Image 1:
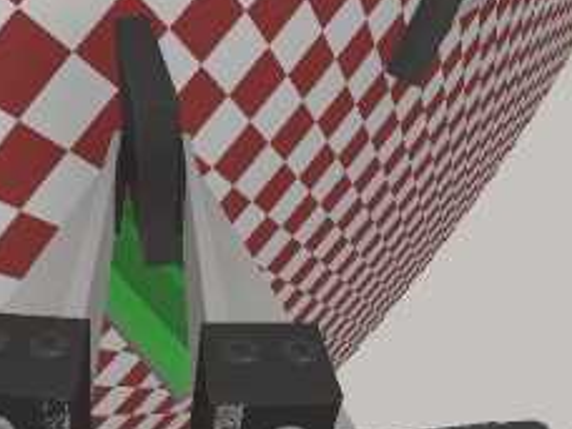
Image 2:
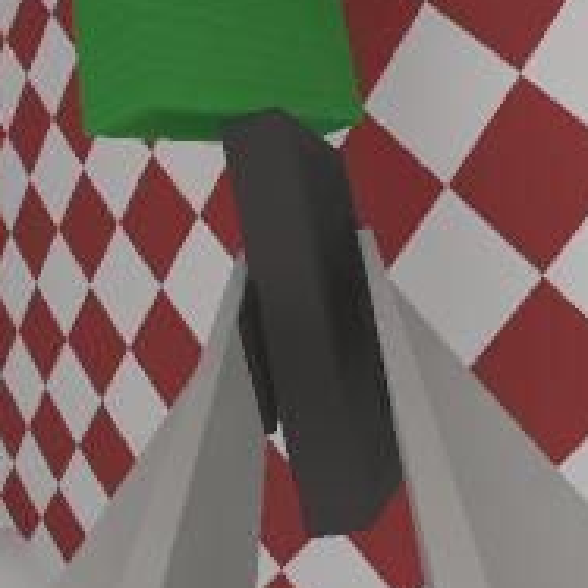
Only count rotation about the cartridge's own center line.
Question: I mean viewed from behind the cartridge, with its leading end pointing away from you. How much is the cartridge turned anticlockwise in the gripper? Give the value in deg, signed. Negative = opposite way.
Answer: +12
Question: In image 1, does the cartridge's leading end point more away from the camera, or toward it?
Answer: away
